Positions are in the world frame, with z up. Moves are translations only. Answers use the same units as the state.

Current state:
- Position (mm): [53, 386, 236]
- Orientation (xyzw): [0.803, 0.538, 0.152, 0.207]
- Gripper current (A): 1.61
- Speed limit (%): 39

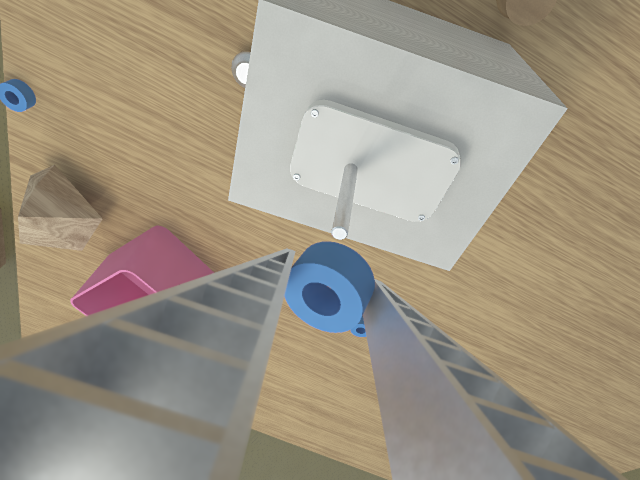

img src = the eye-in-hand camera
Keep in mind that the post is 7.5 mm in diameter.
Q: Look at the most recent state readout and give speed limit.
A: 39%

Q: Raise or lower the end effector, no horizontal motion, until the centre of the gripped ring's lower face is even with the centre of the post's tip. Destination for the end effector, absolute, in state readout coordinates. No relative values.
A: [53, 386, 194]
